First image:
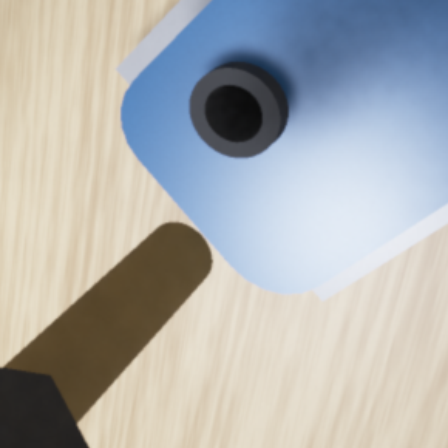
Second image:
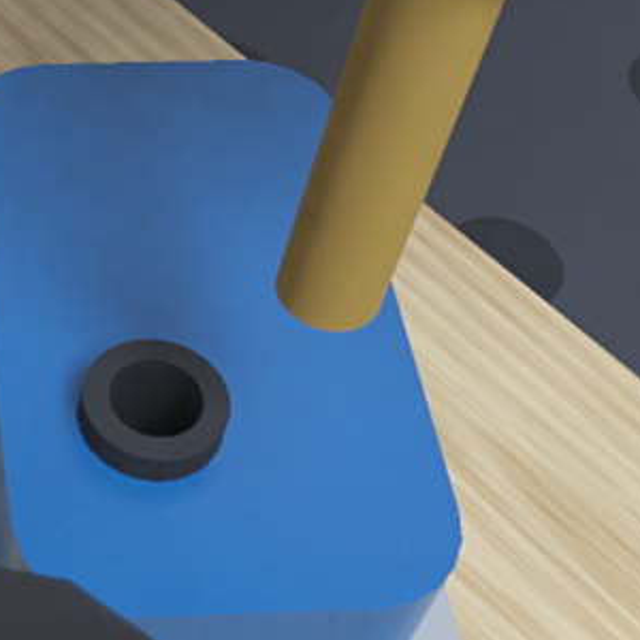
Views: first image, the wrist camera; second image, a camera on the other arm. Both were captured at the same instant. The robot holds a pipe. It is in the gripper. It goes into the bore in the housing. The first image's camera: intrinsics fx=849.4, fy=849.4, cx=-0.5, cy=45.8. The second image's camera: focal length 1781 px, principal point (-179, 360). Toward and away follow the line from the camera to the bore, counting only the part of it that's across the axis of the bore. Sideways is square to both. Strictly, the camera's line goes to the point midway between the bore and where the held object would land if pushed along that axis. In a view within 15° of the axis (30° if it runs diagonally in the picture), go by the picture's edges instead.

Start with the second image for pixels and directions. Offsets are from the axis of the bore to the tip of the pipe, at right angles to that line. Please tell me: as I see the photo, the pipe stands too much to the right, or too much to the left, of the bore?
Too much to the right
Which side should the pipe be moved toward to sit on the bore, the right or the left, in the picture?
left
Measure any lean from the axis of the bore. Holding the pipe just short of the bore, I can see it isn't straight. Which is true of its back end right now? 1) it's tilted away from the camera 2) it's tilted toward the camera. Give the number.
1
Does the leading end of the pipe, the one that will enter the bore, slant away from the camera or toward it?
toward
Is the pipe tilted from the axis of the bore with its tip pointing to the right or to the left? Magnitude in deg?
Right, 1 degree
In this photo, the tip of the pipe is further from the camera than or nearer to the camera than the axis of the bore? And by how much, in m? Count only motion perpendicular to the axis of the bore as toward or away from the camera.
Nearer, 0.0021 m
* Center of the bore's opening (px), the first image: (233, 113)
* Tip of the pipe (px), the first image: (180, 253)
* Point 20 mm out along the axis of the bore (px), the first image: (186, 151)
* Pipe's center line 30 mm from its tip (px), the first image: (84, 350)
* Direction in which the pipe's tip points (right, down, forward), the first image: [0.58, -0.22, 0.79]
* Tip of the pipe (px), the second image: (328, 290)
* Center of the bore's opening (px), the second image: (156, 398)
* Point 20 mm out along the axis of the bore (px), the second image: (187, 290)
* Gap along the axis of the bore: 0.0290 m
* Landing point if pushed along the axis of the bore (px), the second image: (265, 449)
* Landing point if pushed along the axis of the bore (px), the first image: (249, 184)
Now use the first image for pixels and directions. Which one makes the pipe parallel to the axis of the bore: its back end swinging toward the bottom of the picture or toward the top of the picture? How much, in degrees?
Down, 1 degree
